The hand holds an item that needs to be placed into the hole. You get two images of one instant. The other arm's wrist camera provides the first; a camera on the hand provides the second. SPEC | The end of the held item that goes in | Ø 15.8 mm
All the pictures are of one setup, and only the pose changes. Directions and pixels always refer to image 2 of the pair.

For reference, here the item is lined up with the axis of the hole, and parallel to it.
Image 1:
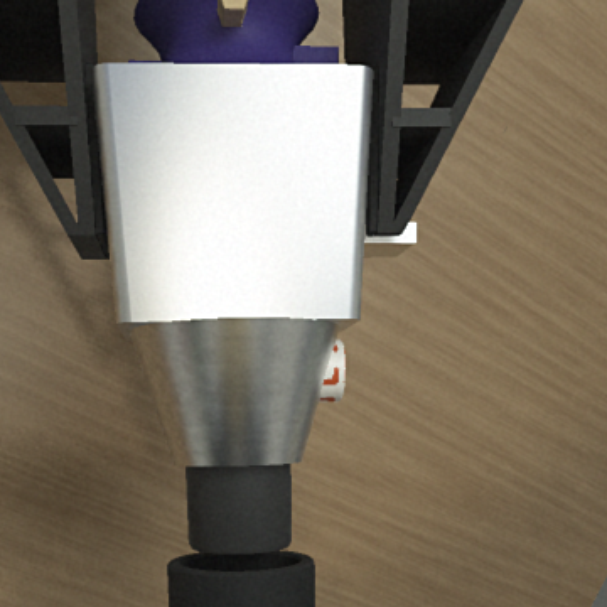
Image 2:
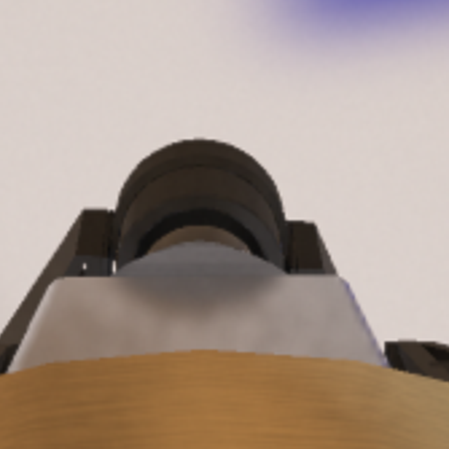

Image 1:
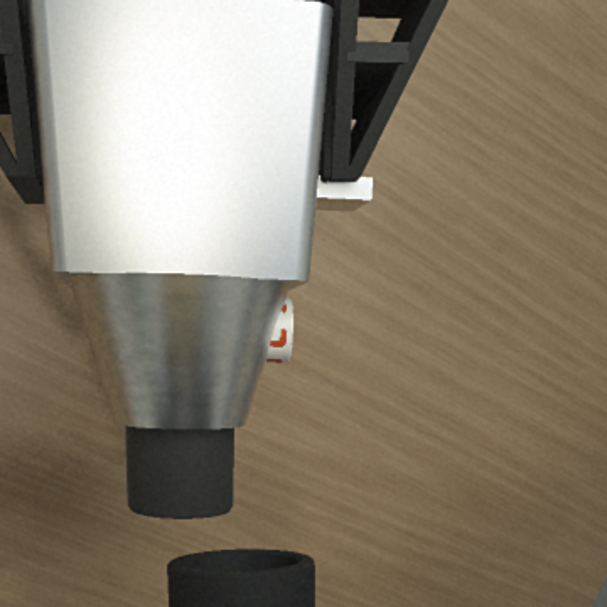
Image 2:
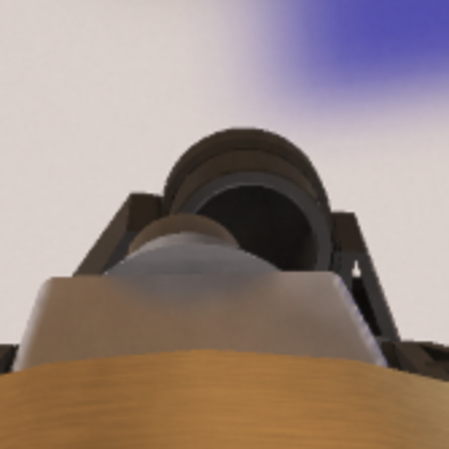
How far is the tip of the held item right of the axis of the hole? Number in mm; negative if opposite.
-8.9

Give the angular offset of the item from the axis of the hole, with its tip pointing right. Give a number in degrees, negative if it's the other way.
-1.9

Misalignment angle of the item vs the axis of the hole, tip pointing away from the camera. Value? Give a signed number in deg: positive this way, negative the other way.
-5.5
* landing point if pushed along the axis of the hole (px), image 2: (184, 252)

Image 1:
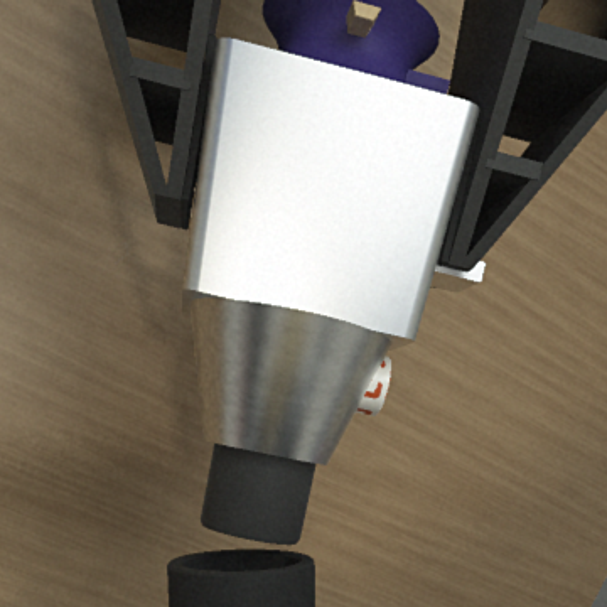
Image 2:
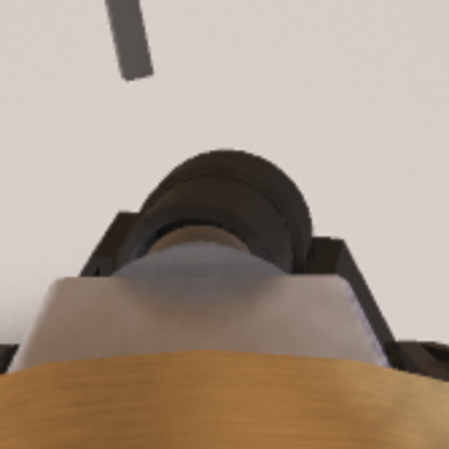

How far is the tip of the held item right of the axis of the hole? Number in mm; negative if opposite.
1.6

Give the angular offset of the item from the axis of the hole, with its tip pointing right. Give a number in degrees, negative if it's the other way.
-12.6

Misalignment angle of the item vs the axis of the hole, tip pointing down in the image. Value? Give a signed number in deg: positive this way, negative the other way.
0.0

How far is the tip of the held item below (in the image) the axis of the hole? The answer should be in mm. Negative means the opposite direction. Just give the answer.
-1.9
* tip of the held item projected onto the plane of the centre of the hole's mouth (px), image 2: (205, 271)

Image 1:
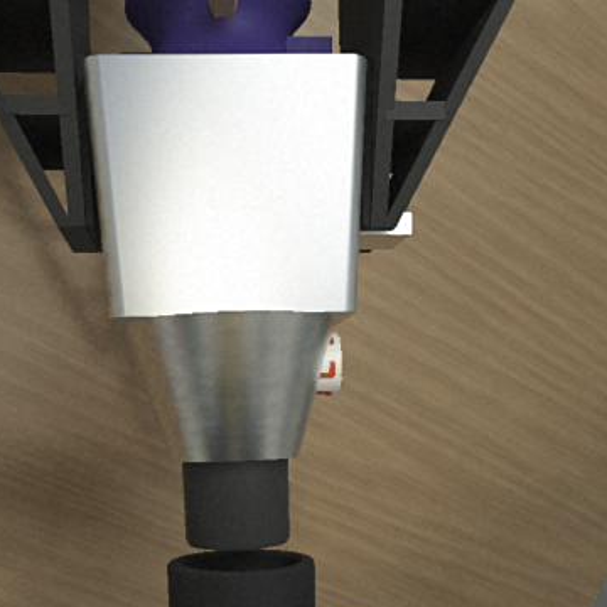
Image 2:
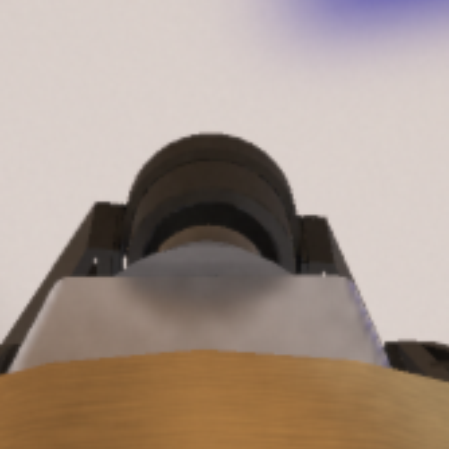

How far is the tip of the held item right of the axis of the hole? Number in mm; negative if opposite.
-0.4

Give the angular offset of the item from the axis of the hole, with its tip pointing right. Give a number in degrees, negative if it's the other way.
0.6

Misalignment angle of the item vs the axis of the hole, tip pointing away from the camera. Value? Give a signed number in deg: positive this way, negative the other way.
0.0

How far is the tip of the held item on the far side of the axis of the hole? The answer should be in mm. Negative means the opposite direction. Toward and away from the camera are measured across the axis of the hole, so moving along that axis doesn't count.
0.7
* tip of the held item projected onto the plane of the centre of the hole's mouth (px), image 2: (208, 273)

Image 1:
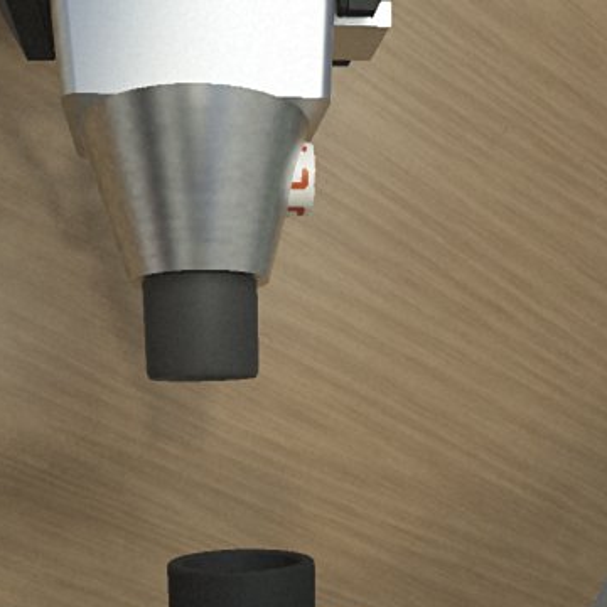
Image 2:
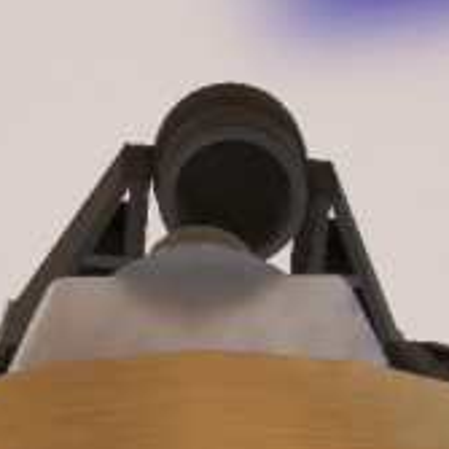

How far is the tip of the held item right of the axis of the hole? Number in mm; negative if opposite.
-5.1

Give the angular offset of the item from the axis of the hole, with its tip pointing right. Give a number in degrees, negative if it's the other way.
0.0

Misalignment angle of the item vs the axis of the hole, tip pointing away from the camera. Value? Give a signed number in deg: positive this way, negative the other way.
0.0

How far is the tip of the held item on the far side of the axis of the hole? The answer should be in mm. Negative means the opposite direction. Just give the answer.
3.5
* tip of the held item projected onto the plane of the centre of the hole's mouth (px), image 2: (199, 221)
